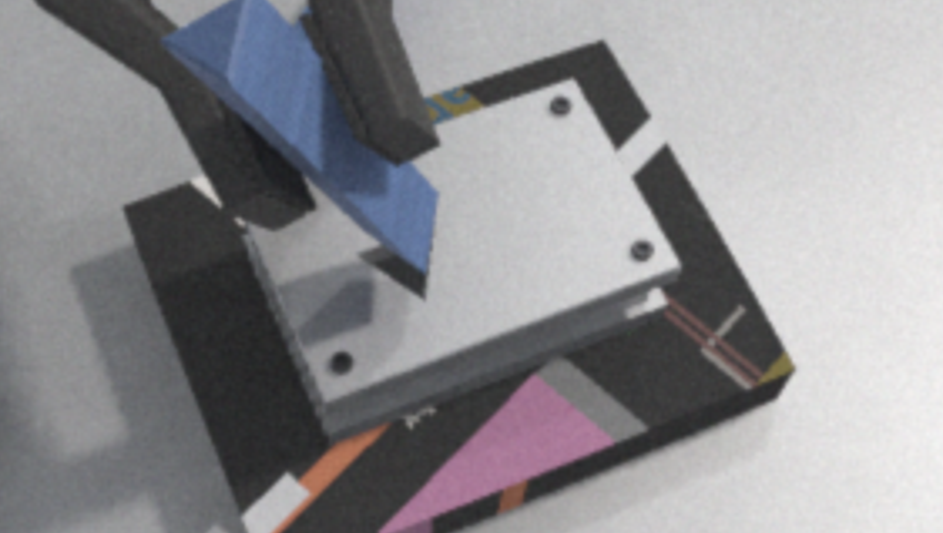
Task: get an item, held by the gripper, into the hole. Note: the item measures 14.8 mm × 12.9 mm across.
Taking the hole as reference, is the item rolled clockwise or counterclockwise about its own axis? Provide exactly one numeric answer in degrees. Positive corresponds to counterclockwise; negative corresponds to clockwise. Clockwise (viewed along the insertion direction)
-4
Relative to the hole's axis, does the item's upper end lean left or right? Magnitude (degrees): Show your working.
Lower end at [410, 234]
50 mm back along its center line: [287, 109]
If it were straight, that would be at [412, 62]
The difference has a component of 125.4 px left
At about 7.09 px/mm, that's 125.4 / 7.09 = 17.7 mm
Its upper end leans asin(17.7 / 50) = 21° that way, so its lower end points right
So: 21° left
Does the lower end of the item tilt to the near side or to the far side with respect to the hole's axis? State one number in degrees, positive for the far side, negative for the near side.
7
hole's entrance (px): [404, 259]
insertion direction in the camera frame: [0.02, 0.34, 0.94]
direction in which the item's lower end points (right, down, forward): [0.37, 0.21, 0.90]
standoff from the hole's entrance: 9.9 mm
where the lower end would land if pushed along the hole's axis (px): [410, 261]
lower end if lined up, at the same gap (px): [404, 232]
